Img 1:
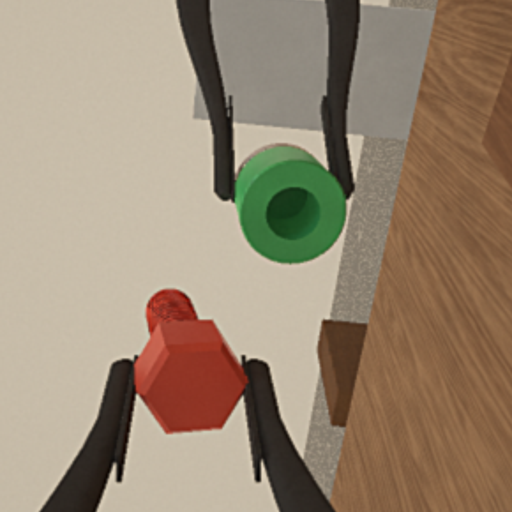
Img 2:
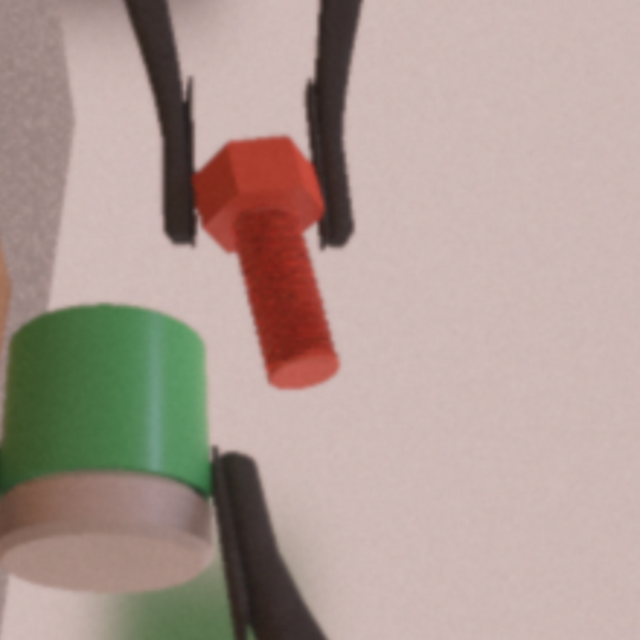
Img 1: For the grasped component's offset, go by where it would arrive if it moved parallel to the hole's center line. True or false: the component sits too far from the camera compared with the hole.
True
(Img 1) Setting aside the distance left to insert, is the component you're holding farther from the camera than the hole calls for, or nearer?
Farther
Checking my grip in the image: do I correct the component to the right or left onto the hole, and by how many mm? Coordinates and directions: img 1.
Right, 28 mm
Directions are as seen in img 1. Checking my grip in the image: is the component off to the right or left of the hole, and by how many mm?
Left, 28 mm
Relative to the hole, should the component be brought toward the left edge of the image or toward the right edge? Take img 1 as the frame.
It should be brought toward the right edge.
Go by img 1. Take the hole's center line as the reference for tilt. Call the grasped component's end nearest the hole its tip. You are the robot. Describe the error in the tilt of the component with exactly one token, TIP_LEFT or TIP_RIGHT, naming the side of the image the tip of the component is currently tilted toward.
TIP_LEFT
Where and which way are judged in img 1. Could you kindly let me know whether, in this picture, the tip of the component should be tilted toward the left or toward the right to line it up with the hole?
The tip should be tilted toward the right.
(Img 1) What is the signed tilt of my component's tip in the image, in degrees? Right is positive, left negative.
-9.0°
